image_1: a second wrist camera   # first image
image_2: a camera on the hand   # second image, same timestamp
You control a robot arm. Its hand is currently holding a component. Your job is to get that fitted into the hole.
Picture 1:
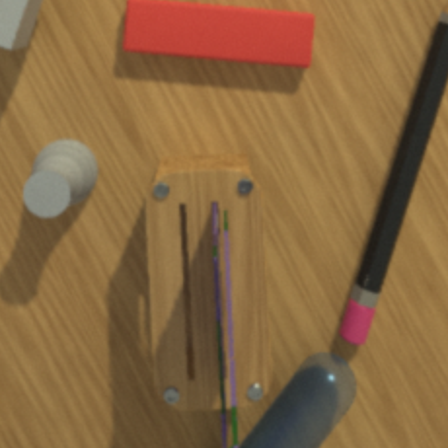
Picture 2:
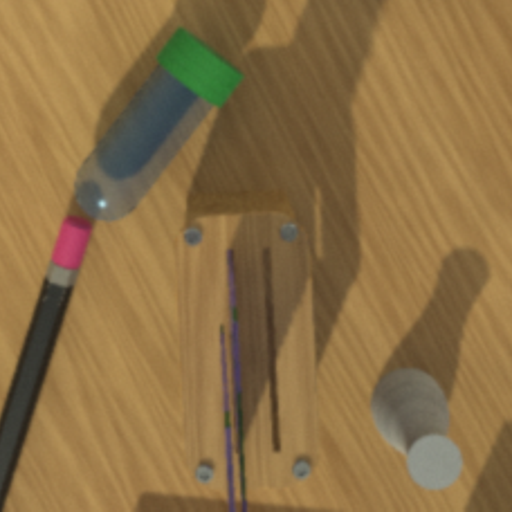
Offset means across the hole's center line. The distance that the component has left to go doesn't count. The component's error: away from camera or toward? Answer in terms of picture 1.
Toward the camera.

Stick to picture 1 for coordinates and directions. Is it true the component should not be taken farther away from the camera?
No

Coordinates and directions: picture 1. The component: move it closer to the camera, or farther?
Farther

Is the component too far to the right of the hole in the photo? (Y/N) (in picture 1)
Y

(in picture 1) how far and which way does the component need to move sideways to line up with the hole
12.5 mm left

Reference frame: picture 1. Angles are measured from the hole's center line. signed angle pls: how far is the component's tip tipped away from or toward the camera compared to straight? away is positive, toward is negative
-11°
